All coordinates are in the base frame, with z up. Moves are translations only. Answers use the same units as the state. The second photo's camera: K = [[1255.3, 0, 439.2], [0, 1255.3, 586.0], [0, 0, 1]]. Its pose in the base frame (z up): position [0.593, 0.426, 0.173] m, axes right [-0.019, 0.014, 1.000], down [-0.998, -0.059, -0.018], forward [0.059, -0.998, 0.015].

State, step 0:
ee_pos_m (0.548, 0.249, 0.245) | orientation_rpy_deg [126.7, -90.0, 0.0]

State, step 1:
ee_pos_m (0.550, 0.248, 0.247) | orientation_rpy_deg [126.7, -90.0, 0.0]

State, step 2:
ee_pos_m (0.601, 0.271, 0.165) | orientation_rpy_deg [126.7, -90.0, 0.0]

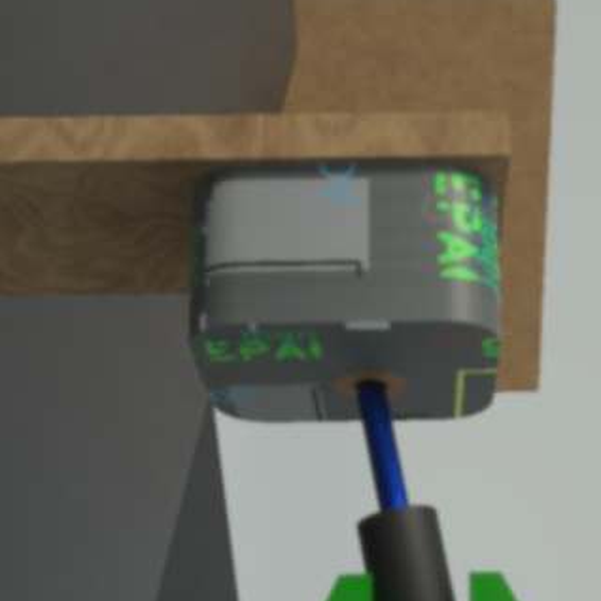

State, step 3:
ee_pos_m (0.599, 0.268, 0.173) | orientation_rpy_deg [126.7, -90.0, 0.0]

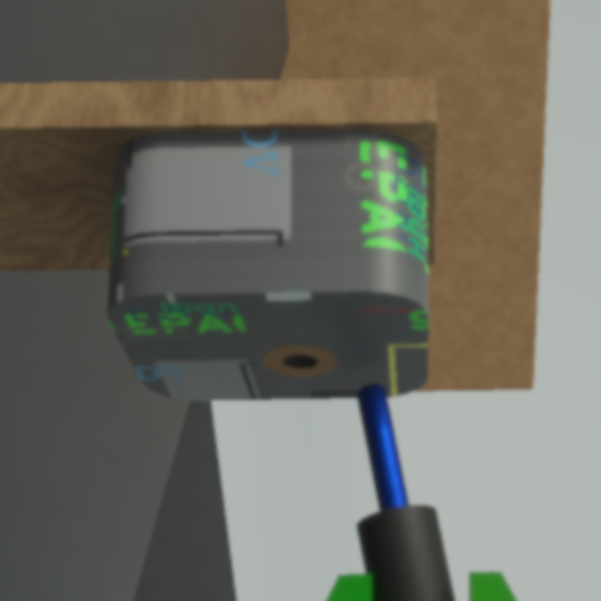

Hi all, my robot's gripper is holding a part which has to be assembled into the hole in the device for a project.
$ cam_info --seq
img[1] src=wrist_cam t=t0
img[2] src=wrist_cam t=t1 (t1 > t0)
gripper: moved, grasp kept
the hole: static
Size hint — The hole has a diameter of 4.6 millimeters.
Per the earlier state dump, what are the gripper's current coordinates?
(0.599, 0.268, 0.173)
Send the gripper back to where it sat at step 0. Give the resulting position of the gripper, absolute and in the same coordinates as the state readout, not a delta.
(0.548, 0.249, 0.245)
